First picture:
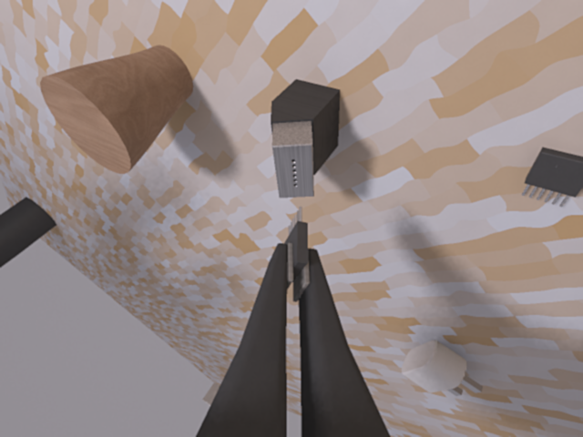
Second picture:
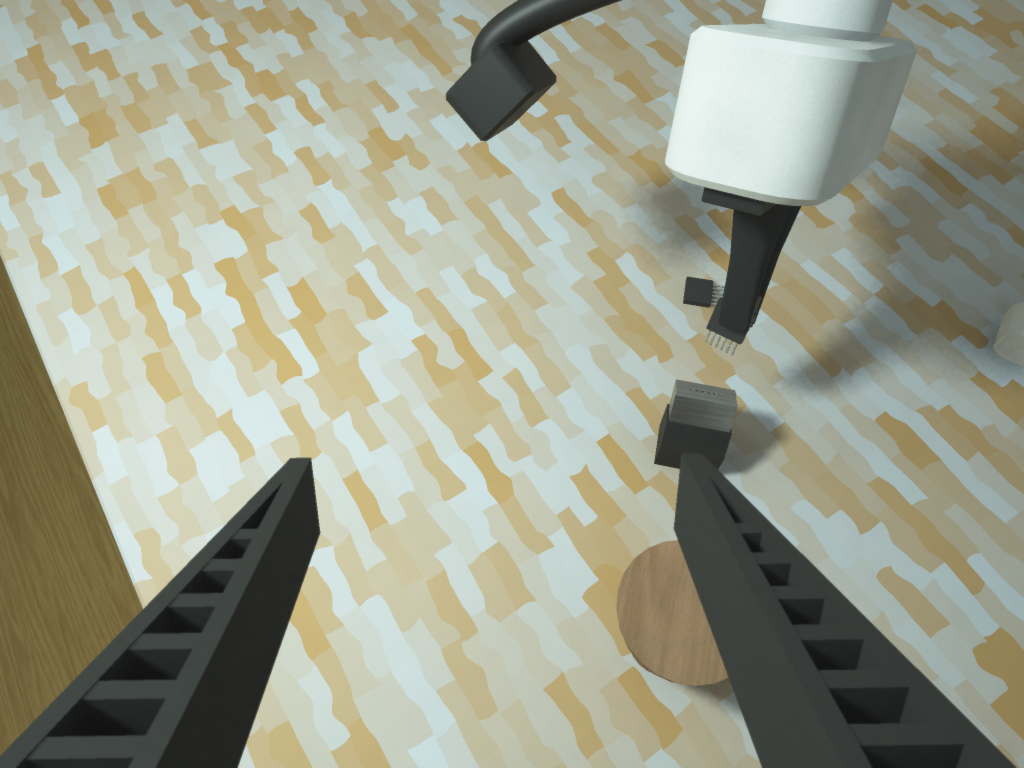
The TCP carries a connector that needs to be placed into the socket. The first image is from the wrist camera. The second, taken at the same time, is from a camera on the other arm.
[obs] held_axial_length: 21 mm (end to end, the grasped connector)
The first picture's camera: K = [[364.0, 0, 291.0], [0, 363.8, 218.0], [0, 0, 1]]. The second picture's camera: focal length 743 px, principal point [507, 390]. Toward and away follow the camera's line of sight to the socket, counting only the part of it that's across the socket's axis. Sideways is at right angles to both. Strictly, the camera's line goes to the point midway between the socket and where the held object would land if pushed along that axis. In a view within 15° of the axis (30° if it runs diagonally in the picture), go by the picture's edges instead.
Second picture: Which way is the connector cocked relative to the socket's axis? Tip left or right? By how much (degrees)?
Left, 8.1°

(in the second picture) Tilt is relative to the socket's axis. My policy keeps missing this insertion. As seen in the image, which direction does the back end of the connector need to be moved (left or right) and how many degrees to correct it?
Left, 8.1 degrees

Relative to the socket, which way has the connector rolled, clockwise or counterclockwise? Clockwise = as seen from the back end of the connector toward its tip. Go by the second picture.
Clockwise

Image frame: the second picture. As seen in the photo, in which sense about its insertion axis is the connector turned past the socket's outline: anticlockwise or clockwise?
clockwise
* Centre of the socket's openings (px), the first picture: [294, 173]
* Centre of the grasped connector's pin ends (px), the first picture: [295, 216]
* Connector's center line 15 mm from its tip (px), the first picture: [294, 255]
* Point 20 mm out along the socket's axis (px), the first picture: [295, 211]
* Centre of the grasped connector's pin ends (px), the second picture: [718, 348]
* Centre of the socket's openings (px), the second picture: [706, 392]
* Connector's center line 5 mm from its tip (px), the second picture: [722, 338]
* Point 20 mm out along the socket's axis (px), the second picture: [716, 352]
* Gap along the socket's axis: 22.3 mm
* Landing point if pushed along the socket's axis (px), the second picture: [706, 392]
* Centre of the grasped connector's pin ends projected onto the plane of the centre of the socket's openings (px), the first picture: [294, 173]
